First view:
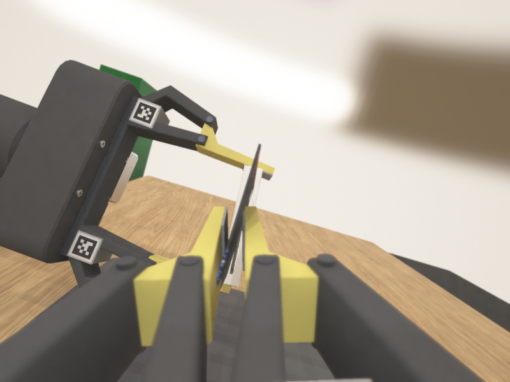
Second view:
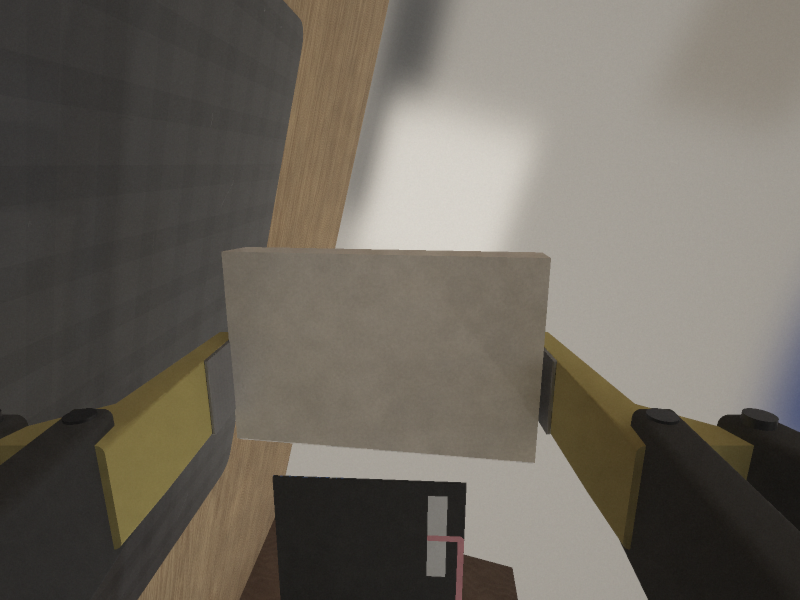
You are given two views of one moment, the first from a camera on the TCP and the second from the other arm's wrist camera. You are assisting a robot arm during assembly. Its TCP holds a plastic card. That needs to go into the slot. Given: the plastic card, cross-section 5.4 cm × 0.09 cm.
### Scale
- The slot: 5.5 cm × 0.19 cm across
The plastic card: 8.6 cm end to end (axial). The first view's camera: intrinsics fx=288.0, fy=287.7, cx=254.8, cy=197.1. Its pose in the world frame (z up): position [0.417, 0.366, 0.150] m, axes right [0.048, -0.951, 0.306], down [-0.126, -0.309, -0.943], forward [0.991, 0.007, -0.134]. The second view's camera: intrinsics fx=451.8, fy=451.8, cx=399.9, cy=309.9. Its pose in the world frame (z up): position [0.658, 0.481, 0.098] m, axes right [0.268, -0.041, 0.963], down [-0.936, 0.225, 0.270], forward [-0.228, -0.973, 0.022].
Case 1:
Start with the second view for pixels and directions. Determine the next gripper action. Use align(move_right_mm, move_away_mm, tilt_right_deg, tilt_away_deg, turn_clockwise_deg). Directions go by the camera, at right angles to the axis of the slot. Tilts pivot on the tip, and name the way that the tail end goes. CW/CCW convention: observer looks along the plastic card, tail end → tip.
align(0.0, 0.0, 0, 0, -5)

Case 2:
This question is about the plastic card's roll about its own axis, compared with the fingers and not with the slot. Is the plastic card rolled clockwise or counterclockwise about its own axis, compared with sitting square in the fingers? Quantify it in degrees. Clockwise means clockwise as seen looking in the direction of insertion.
clockwise, 18°
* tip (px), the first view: (239, 230)
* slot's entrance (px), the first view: (240, 231)
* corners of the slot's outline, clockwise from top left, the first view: (247, 189), (250, 190), (232, 273), (229, 273)
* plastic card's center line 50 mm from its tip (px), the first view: (237, 229)
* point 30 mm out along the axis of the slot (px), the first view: (239, 230)
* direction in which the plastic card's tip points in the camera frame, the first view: [-0.03, 0.13, 0.99]
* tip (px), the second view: (368, 479)
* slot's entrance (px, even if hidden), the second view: (368, 438)
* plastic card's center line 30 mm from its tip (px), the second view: (369, 570)
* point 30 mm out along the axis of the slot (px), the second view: (369, 533)
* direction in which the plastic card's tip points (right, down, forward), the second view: [0.00, -0.97, -0.22]
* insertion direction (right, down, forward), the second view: [0.00, -0.97, -0.23]
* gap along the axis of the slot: 12.5 mm
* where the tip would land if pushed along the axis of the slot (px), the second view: (367, 438)
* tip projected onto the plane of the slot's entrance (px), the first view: (240, 231)
